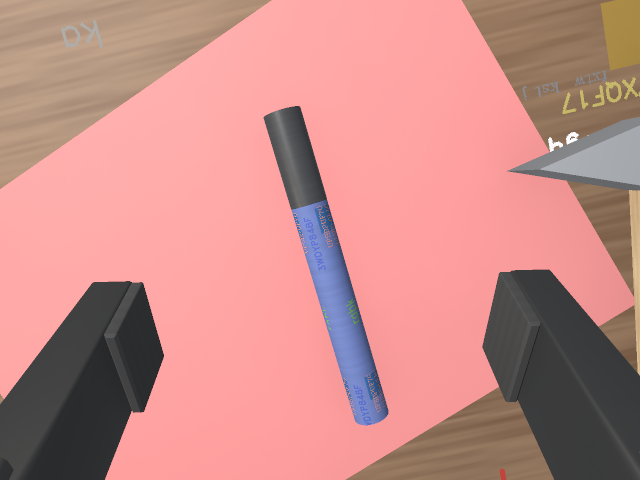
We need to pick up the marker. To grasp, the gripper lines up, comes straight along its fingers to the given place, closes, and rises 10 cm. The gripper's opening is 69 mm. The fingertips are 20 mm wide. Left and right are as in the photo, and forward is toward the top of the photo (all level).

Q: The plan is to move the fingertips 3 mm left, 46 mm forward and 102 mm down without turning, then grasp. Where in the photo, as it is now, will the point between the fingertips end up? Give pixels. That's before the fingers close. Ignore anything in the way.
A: (313, 137)

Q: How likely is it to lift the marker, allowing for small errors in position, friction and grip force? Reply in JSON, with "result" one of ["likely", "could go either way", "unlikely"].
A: {"result": "likely"}

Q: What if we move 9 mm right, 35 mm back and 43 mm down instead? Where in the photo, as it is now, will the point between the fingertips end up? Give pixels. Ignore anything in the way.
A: (350, 385)

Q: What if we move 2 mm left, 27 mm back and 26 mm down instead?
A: (313, 383)

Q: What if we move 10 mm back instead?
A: (322, 359)
